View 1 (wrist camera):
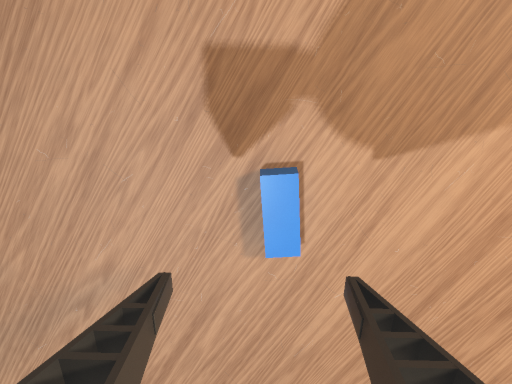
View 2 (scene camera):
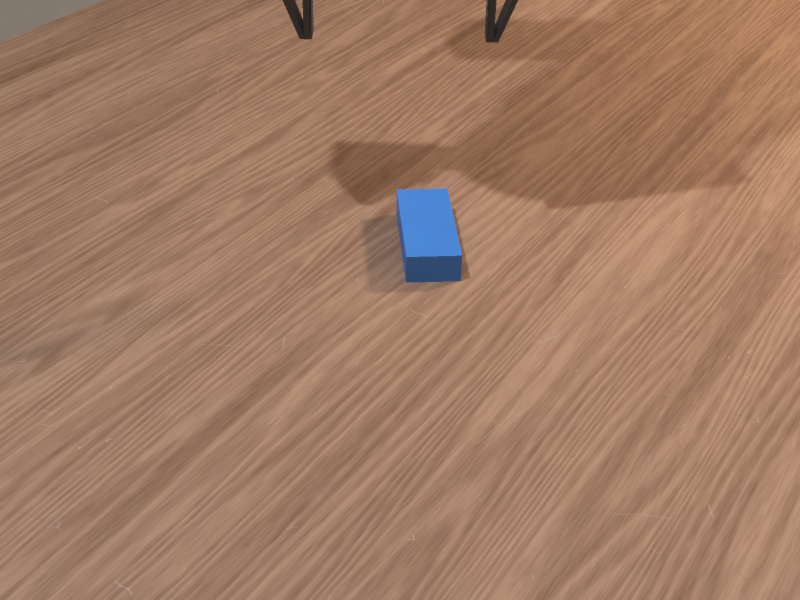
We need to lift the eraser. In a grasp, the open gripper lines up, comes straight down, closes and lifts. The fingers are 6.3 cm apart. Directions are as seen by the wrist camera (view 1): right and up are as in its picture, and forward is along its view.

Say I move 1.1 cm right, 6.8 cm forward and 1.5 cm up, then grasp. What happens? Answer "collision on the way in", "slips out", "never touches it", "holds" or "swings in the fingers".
never touches it
